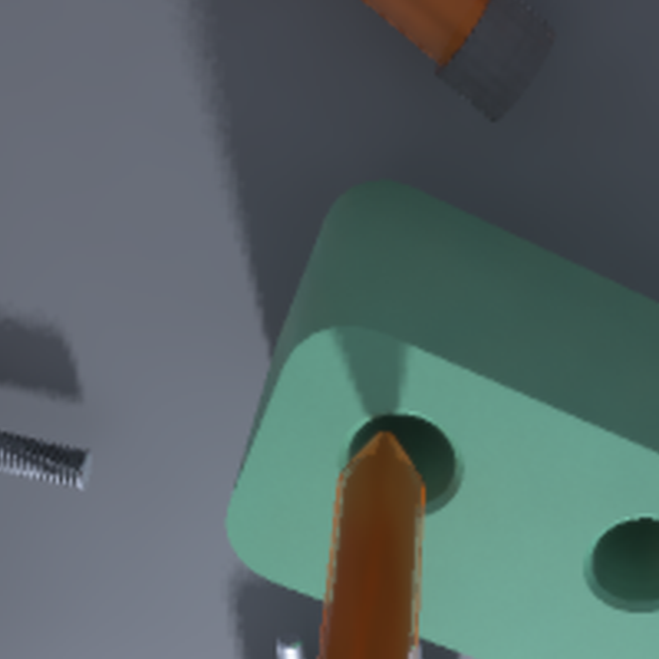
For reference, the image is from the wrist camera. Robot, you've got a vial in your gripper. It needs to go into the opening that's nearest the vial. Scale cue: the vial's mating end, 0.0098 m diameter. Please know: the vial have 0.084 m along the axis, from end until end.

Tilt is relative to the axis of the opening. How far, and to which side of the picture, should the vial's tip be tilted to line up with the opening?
3° to the right
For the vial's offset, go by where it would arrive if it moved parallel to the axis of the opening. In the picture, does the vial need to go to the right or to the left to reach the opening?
It needs to go to the right.
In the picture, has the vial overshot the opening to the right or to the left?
It has overshot to the left.
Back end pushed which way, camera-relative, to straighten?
Toward the camera.
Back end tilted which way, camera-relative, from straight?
Away from the camera.
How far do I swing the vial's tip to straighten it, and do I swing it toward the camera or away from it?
6°, away from the camera
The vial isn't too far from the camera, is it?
No, it isn't.
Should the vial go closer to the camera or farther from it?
Farther
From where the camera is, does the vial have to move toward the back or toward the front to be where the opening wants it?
back
